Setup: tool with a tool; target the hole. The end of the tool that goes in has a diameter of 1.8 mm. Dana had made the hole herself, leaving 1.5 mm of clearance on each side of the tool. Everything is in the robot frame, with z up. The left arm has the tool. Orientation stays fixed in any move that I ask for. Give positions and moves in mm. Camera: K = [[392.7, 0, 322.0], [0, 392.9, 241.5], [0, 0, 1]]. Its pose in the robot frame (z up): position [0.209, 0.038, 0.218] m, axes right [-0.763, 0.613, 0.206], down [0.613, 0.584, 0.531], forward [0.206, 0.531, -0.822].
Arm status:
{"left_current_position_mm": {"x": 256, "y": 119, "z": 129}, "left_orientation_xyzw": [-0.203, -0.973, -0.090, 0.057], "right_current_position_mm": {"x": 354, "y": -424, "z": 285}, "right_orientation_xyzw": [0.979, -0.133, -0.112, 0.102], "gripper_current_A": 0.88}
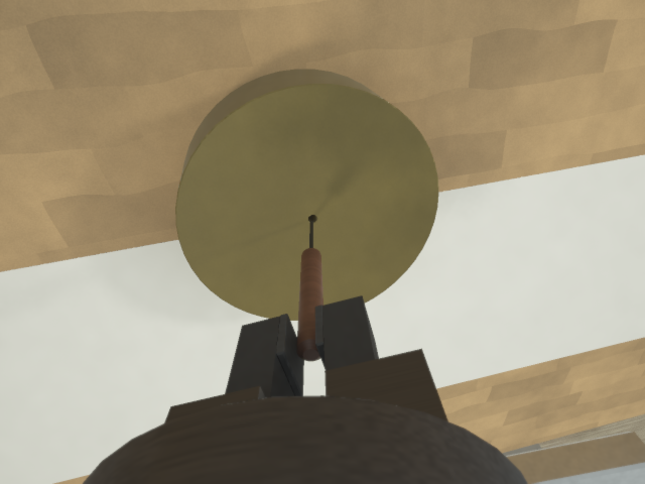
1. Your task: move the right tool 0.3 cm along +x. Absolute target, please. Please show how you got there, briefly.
Now at {"x": 354, "y": -424, "z": 285}
Move by {"x": 3, "y": 0, "z": 0}
x: 354 + 3 = 357
y: -424 + 0 = -424
z: 285 + 0 = 285
=> {"x": 357, "y": -424, "z": 285}
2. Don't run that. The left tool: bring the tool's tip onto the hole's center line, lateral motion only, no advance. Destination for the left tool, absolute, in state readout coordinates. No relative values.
{"x": 255, "y": 120, "z": 129}
